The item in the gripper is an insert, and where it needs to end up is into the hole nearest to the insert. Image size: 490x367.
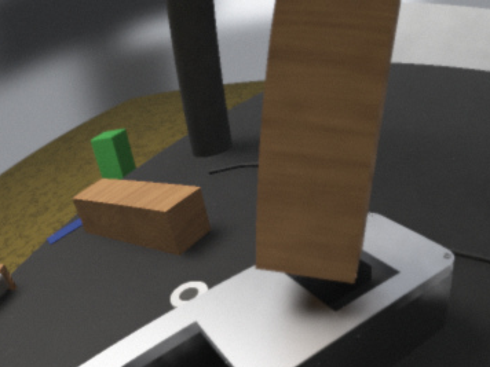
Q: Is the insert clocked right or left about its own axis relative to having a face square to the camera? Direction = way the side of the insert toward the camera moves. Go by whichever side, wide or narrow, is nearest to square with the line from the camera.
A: left
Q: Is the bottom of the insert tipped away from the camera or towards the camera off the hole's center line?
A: towards
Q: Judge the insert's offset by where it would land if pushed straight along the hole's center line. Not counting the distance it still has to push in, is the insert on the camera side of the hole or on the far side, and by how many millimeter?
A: On the camera side, 7.9 mm.
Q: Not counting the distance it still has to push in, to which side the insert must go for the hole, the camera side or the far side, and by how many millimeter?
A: To the far side, 7.9 mm.
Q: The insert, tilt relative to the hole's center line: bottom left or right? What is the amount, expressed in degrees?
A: left, 10°
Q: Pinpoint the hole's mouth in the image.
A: (340, 271)
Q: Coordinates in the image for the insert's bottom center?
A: (313, 255)
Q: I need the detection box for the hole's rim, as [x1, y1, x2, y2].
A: [282, 239, 401, 312]
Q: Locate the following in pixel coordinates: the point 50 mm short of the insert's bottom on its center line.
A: (324, 142)
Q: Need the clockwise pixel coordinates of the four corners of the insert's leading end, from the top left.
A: (281, 234), (363, 245), (354, 283), (255, 269)
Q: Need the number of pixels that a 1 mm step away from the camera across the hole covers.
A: 1.3
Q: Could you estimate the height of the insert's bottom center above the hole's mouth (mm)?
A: 16.0 mm
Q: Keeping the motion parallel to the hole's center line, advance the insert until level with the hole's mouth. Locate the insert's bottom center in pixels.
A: (317, 284)
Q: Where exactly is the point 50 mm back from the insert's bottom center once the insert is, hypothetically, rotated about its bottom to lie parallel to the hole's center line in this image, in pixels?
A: (302, 147)
